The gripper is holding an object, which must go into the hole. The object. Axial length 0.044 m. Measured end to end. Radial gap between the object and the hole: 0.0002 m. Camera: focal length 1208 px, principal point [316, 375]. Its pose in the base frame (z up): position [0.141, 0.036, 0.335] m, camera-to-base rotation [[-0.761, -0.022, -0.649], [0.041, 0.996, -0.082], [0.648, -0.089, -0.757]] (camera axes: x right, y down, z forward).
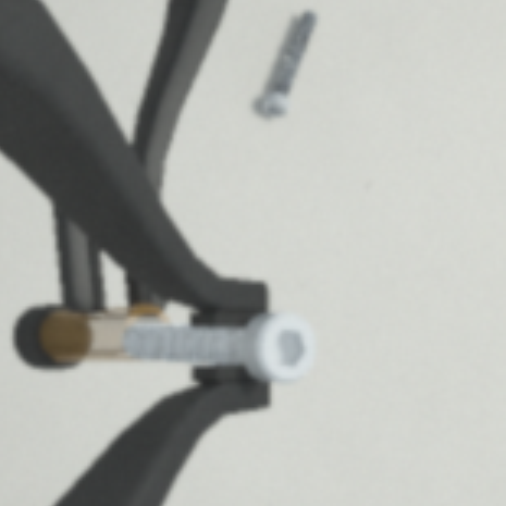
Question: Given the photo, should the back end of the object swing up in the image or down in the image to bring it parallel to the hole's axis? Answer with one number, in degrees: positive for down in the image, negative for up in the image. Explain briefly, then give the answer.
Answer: Tip at [138, 340]
30 mm back along its center line: [234, 345]
If it were straight, that would be at [251, 337]
The difference has a component of 7.6 px down in the image
At about 7.13 px/mm, that's 7.6 / 7.13 = 1.1 mm
Its back end leans asin(1.1 / 30) = 2° that way, so its tip points up in the image
So: -2
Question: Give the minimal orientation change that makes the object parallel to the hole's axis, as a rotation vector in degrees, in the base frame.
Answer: [2, -5, 0]
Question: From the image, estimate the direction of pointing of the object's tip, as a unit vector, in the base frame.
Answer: [-0.10, -0.14, -0.99]
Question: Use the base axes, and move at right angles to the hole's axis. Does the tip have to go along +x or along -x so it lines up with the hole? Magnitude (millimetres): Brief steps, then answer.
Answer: Move down in the image ≈ -1.2 mm, along [-0.07, 0.99, -0.09]
Move farther from the camera ≈ 2.7 mm, along [-1.00, -0.07, 0.01]
x: -1.2 × -0.07 + 2.7 × -1.0 = -2.6 mm
So: 2.6 mm -x
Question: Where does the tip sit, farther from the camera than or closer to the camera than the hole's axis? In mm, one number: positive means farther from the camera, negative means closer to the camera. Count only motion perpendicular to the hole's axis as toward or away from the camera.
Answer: -2.7
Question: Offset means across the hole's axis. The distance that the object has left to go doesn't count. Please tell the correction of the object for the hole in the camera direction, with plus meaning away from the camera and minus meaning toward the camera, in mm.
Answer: +2.7 mm
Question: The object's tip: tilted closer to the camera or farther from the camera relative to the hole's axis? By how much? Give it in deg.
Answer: 6° farther
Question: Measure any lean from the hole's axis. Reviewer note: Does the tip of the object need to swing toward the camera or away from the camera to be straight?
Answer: The tip needs to swing 6° toward the camera.
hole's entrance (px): [149, 332]
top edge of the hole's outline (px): [148, 312]
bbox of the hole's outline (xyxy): [131, 312, 165, 352]
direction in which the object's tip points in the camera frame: [-0.57, -0.04, 0.82]
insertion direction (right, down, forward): [-0.64, 0.00, 0.77]
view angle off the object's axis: 26°
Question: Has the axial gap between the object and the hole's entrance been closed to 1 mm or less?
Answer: yes
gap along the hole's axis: 0.9 mm
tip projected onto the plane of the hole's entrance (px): [135, 341]
